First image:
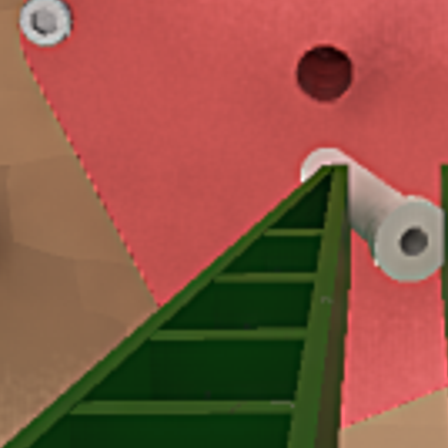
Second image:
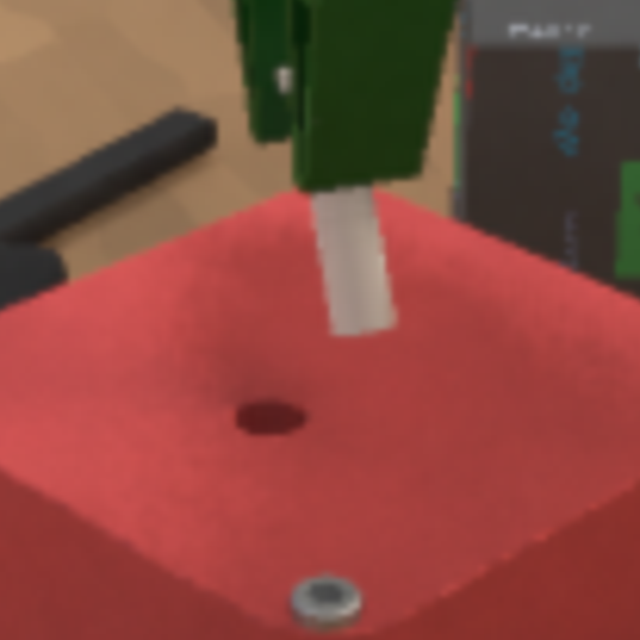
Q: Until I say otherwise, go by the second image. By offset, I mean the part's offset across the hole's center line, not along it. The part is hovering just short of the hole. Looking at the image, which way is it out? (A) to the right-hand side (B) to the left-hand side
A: A
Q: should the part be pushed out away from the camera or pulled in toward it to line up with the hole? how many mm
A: pulled in toward the camera, 4 mm
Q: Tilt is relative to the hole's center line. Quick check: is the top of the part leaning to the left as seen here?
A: Yes.
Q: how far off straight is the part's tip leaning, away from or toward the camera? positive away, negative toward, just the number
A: -20°
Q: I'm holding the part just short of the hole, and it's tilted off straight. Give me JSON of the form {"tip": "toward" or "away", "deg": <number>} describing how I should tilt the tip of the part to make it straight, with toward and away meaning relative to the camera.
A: {"tip": "away", "deg": 20}
